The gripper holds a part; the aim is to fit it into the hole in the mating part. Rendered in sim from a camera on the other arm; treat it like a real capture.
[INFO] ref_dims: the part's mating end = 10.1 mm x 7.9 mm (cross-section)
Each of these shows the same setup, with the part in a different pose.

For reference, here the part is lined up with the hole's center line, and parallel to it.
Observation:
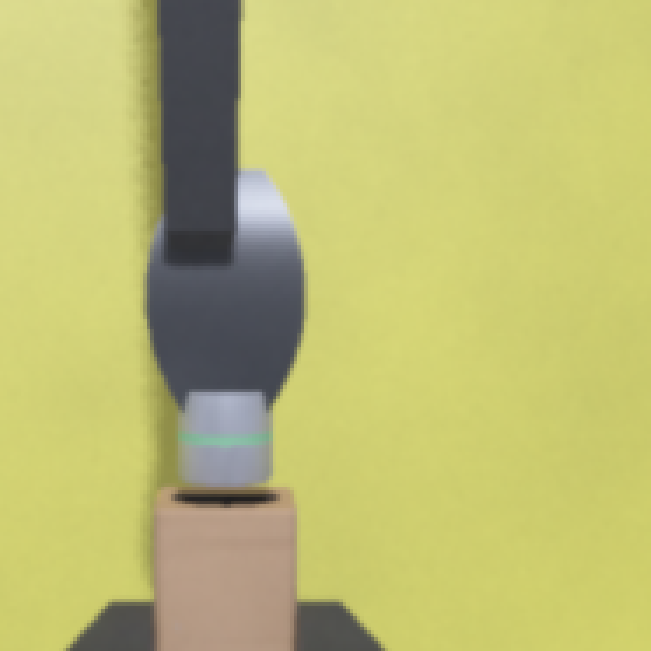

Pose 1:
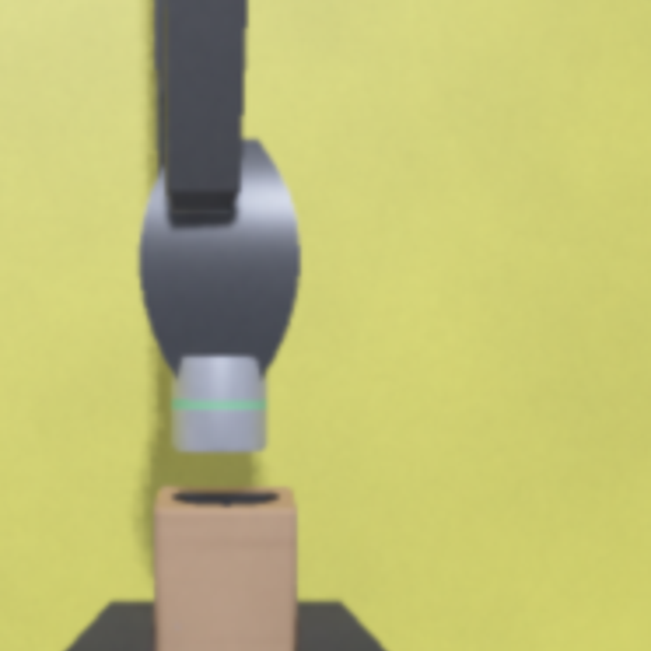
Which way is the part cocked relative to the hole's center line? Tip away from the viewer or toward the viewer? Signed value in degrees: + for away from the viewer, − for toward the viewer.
-5
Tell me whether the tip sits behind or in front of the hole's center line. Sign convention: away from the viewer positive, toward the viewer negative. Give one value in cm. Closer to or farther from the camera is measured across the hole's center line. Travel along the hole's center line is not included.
-0.13
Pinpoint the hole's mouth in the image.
(225, 496)
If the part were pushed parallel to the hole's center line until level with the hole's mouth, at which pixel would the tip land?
(219, 498)
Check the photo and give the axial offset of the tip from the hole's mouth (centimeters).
0.53 cm

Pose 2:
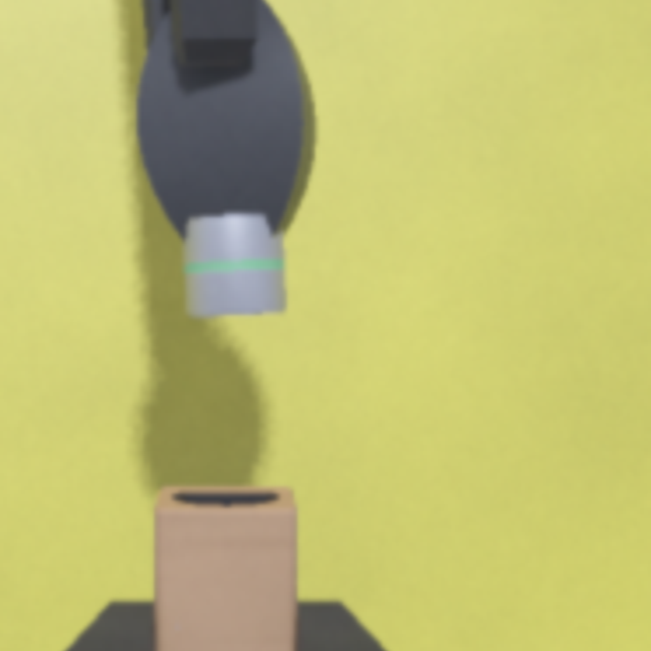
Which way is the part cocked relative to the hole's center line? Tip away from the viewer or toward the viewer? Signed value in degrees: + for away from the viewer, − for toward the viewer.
-3
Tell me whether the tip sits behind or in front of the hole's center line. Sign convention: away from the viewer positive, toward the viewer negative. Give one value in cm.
-0.71
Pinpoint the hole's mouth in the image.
(225, 496)
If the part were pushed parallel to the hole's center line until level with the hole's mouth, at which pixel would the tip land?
(236, 508)
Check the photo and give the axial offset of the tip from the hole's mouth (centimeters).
1.97 cm

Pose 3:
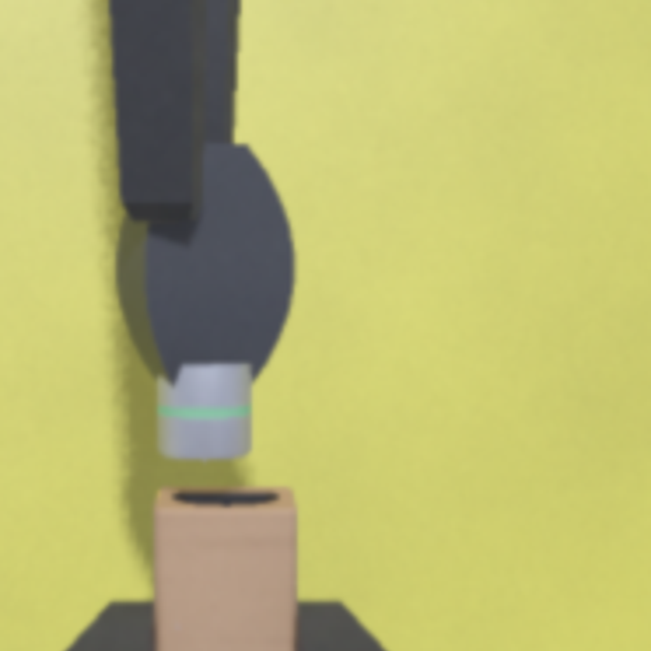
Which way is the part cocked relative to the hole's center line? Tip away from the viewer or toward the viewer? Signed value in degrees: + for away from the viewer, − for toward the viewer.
0
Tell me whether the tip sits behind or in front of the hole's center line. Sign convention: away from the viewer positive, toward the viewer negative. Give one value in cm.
0.00
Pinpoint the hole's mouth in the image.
(225, 496)
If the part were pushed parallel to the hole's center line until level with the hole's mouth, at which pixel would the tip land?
(205, 496)
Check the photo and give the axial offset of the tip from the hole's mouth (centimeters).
0.48 cm

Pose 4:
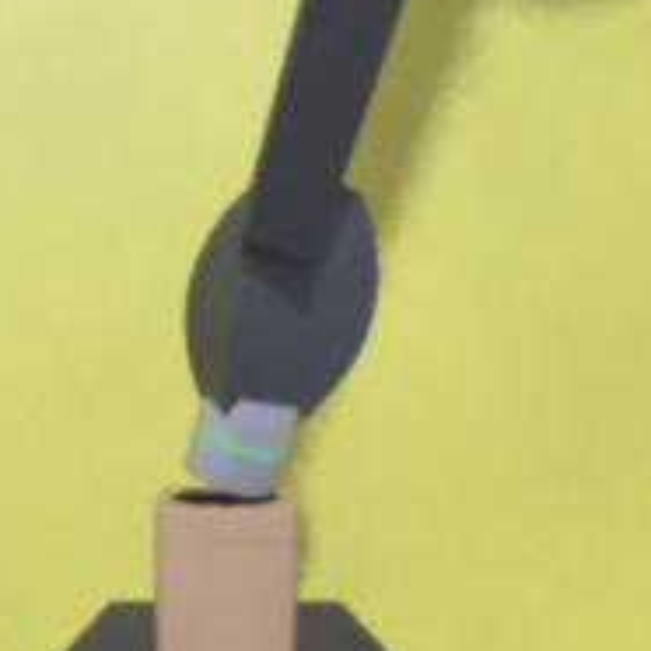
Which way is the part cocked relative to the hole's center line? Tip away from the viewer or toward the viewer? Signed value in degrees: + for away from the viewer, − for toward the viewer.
8
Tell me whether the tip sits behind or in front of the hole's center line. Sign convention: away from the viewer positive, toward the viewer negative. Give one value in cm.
-0.29
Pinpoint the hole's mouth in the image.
(225, 496)
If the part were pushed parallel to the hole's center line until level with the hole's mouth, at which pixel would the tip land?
(228, 501)
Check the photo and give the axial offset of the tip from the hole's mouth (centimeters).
0.25 cm

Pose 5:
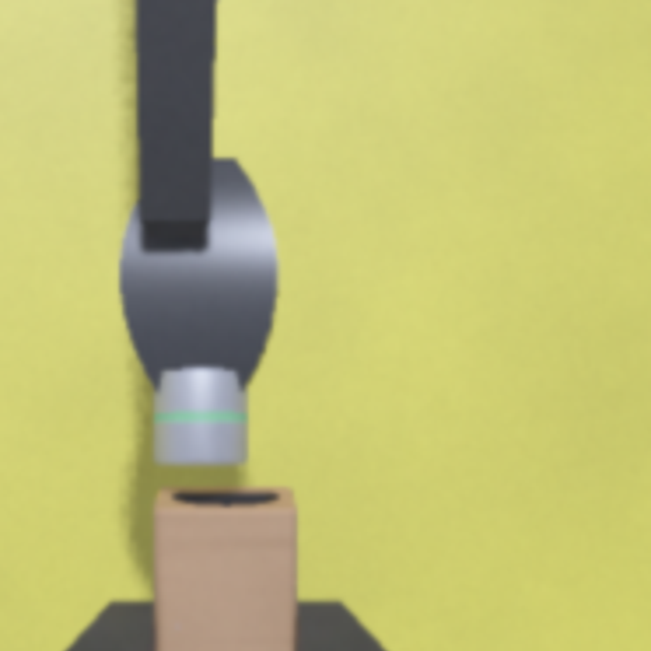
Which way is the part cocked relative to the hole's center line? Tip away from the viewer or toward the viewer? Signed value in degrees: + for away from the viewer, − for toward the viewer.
-10
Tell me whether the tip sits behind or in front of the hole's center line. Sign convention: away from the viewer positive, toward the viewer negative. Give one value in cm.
0.02
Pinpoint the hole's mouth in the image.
(225, 496)
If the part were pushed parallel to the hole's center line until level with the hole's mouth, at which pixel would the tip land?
(201, 496)
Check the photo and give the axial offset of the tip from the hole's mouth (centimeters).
0.35 cm

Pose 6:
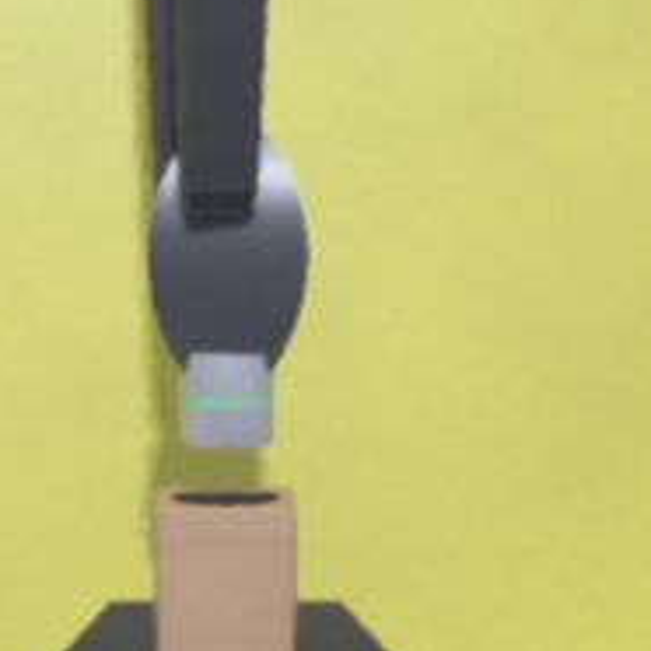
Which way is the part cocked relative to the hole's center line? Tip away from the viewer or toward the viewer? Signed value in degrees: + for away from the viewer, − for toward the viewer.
0
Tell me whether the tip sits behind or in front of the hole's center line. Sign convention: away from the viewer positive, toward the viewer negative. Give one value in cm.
0.00
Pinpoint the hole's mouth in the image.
(225, 496)
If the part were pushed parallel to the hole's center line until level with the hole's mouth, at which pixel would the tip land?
(226, 496)
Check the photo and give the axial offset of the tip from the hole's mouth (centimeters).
0.58 cm

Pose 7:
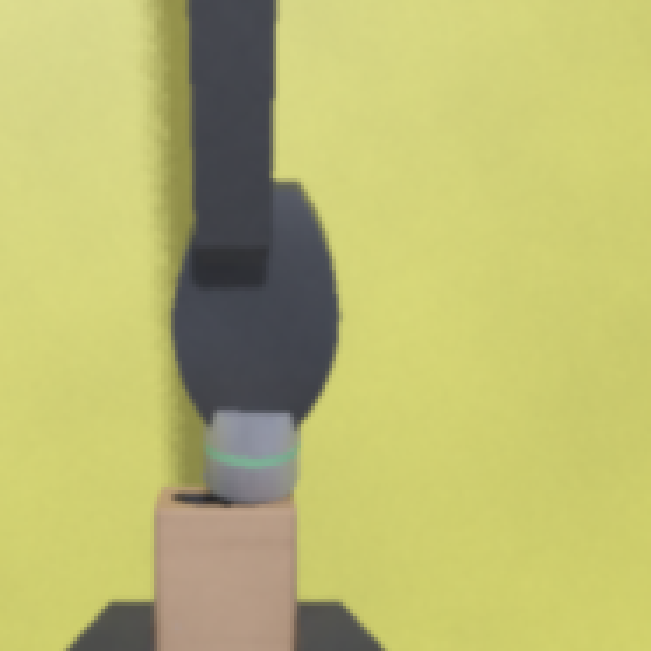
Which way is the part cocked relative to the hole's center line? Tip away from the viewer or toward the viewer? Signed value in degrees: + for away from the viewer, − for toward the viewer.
17
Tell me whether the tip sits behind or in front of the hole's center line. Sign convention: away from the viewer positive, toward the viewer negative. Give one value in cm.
0.00
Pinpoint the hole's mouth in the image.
(225, 496)
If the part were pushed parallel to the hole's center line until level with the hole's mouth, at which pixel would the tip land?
(250, 496)
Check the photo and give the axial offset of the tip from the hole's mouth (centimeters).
0.15 cm
